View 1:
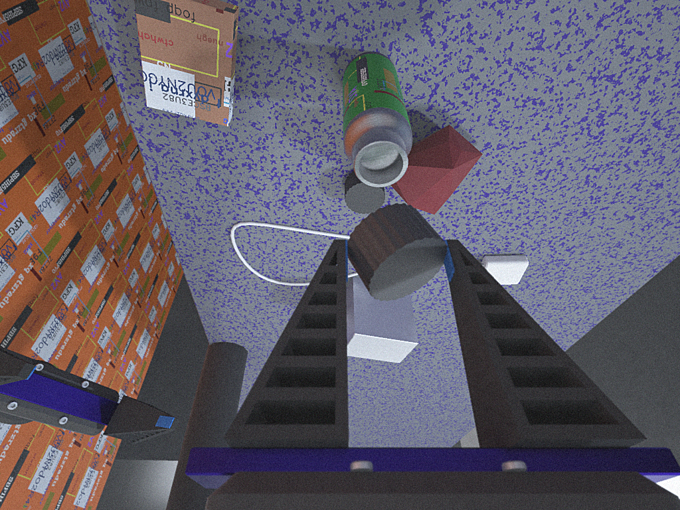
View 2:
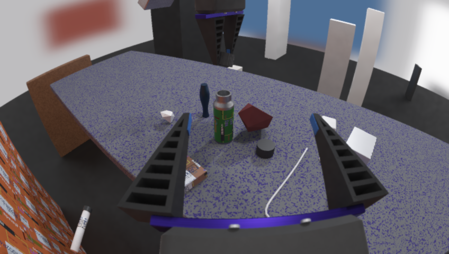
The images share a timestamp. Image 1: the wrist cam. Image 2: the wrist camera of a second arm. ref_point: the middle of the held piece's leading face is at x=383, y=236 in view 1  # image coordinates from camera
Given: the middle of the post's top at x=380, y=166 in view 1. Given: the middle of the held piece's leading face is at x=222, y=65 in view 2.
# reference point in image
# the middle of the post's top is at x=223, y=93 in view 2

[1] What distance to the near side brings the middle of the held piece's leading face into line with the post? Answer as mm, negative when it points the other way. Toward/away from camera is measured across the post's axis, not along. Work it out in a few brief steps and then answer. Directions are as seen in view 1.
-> View 1: leading end at x=383, y=236, post at x=380, y=166
View 2: leading end at x=222, y=65, post at x=223, y=93
Let g be the gap along the axis, d the offset away from view 1's camera, and s the offset to the right in view 1
s ≈ -2.6 mm
In view 1 it looks 28.1 mm out along the axis: 0.57 g + 0.82 d + 0.01 s = 28.1
In view 2 it looks 45.5 mm out along the axis: 0.89 g - 0.14 d + 0.42 s = 45.5
Solving: g = 52.1 mm, d = -1.9 mm
=> -1.9

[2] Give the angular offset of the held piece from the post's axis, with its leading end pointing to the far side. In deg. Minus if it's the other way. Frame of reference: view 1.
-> -5

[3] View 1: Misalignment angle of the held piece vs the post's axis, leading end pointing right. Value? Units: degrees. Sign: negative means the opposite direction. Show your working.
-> Leading end at x=383, y=236
20 mm back along its center line: x=409, y=271
If it were straight, that would be at x=387, y=274
The difference has a component of 21.6 px right
At about 2.7 px/mm, that's 21.6 / 2.7 = 8.0 mm
Its back end leans asin(8.0 / 20) = 24° that way, so its leading end points left
=> -24
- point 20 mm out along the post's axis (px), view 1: x=383, y=190
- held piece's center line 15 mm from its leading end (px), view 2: x=223, y=56
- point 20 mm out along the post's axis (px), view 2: x=223, y=82
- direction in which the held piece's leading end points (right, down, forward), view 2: [-0.21, 0.95, 0.23]
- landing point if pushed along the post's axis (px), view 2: x=222, y=93
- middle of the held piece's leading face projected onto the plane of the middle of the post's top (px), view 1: x=375, y=163
